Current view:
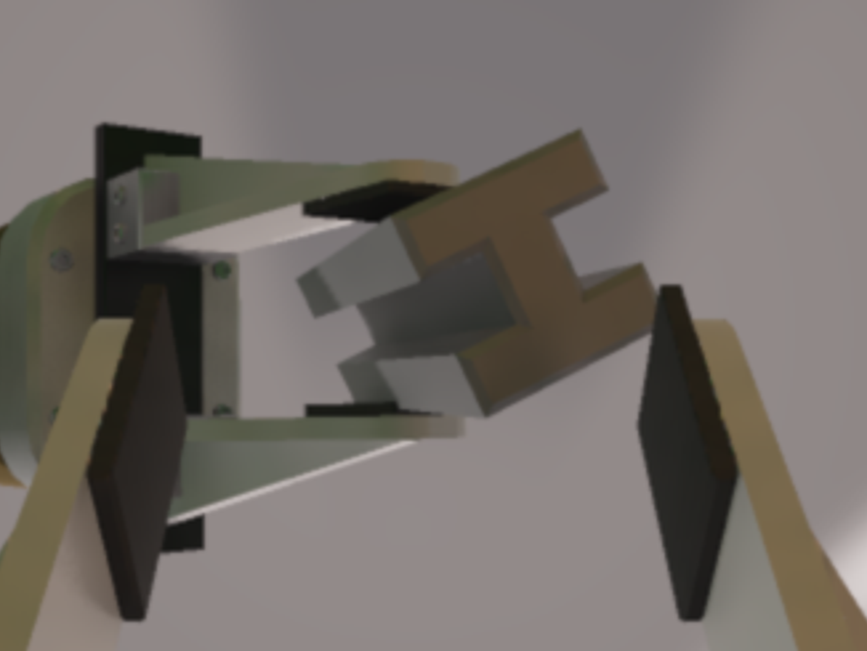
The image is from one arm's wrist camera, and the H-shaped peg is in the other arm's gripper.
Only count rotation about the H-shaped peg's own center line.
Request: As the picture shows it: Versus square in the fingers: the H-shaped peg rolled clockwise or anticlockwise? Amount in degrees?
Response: Anticlockwise, 25 degrees

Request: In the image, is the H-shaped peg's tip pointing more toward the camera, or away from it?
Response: Toward
